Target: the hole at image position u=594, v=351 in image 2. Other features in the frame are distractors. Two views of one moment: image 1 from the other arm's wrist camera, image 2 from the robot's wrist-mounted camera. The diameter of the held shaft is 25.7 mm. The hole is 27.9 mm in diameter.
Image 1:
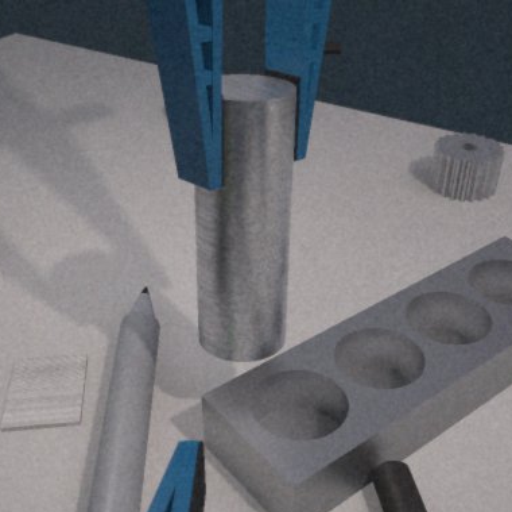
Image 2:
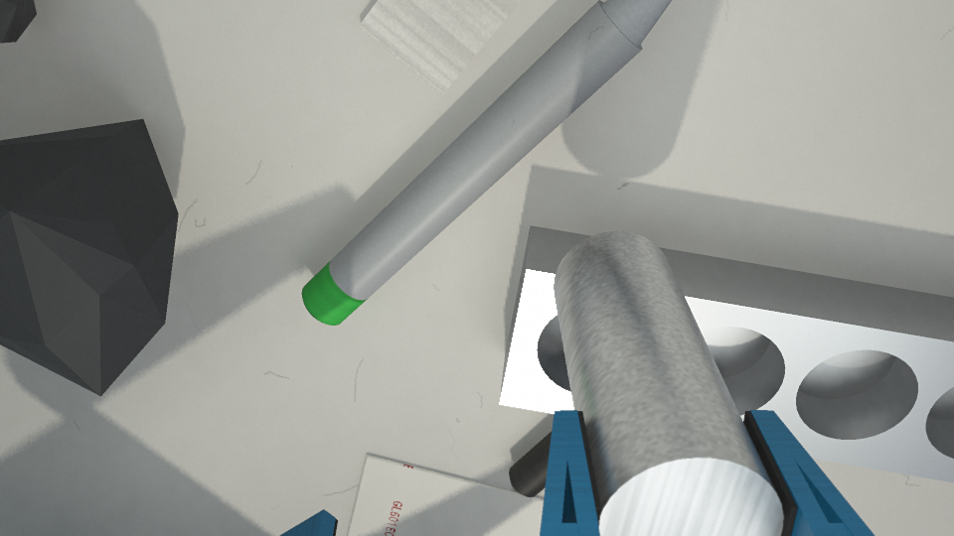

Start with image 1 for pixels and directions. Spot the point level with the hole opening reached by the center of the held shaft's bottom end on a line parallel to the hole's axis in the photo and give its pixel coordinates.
(242, 359)
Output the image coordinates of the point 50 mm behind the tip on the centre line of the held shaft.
(243, 174)
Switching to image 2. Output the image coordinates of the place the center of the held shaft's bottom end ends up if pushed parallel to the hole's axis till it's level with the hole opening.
(611, 264)
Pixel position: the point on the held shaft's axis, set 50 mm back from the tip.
(657, 429)
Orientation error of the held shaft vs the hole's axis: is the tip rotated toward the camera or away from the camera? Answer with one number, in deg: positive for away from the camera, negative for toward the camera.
3.4
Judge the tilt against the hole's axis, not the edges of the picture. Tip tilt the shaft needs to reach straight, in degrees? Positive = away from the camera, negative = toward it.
-3.4°
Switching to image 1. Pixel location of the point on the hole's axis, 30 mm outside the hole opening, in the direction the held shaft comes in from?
(303, 320)
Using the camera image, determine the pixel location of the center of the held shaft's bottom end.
(242, 337)
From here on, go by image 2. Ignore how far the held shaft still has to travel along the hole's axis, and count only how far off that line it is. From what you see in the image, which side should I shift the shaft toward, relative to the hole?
The left
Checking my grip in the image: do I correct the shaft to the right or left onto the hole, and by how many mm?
Left, 5.0 mm
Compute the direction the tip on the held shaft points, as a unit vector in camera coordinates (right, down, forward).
[0.00, -0.45, 0.89]
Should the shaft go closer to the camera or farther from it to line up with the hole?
Farther
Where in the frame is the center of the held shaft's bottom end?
(612, 284)
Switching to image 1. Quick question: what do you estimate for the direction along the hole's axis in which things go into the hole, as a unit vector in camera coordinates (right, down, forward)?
[-0.01, 0.78, 0.62]
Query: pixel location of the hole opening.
(299, 403)
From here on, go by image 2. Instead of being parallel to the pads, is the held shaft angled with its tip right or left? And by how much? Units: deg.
0.0°
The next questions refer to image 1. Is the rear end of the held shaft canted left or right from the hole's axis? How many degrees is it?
Right, 0.9°
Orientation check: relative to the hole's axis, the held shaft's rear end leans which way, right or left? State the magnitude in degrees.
Right, 0.9°
